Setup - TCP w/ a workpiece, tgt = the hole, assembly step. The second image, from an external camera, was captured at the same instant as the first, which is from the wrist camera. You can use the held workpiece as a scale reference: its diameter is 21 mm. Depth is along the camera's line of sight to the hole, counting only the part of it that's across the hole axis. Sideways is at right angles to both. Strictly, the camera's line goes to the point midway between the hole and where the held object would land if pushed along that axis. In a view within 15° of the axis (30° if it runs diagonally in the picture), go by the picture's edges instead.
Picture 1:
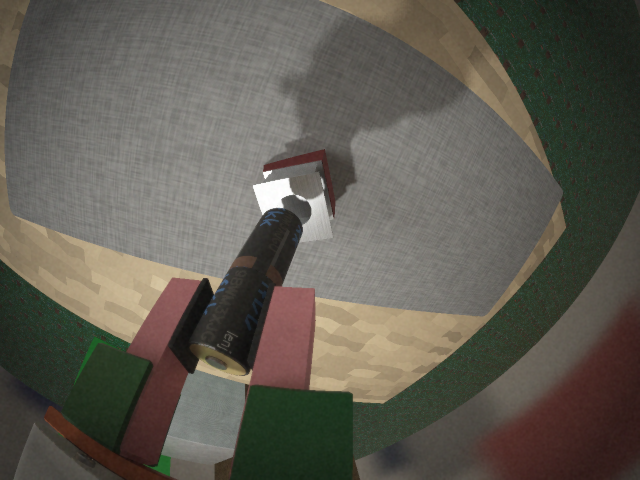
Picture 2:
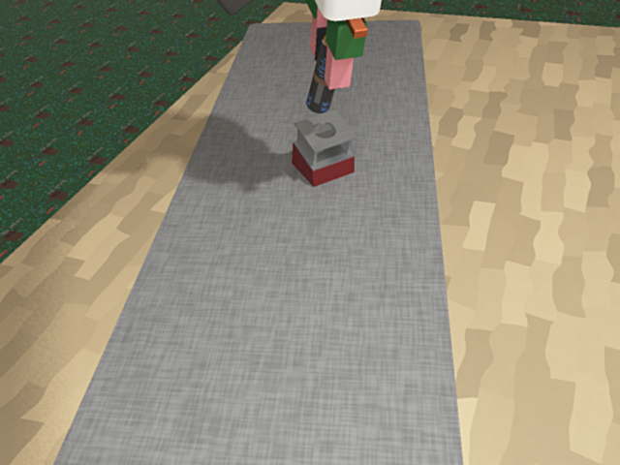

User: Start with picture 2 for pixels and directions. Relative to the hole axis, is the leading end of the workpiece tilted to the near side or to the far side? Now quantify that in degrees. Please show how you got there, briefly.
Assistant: If it were straight, the workpiece would be seen about 49° from end-on
It's seen about 44° from end-on
Its rear end leans 49 - 44 = 5° to the near side, so its leading end points to the far side
So: 5° to the far side

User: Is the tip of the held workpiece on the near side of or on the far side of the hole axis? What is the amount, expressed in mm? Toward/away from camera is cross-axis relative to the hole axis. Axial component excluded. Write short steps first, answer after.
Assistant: Picture 2: leading end at (318, 104), hole at (324, 130)
Picture 1: leading end at (281, 225), hole at (293, 211)
Let g be the gap along the axis, d the offset away from picture 2's camera, and s the offset to the right in picture 2
s ≈ -7.9 mm
In picture 2 it looks 21.0 mm out along the axis: 0.73 g + 0.69 d + 0.01 s = 21.0
In picture 1 it looks -3.3 mm across the axis (right is positive): 1.0 d - 0.03 s = -3.3
Solving: g = 32.2 mm, d = -3.5 mm
So: 3.5 mm to the near side

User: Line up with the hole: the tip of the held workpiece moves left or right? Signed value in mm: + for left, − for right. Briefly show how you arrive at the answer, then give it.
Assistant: Leading end at (318, 104), hole at (324, 130)
Gap along the axis ≈ 32.3 mm
Pushed straight in, it lands at (315, 131)
Its miss has a component of 8.6 px left
Scale that way ≈ 1.1 px/mm
Offset = 8.6 / 1.1 = 7.8 mm
So: -7.8
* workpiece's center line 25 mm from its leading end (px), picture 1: (263, 261)
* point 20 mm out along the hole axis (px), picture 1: (288, 228)
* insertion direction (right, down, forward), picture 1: [0.06, -0.55, 0.83]
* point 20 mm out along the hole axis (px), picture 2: (326, 113)
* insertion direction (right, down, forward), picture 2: [-0.05, 0.60, 0.80]
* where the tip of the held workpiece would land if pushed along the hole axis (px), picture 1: (292, 197)
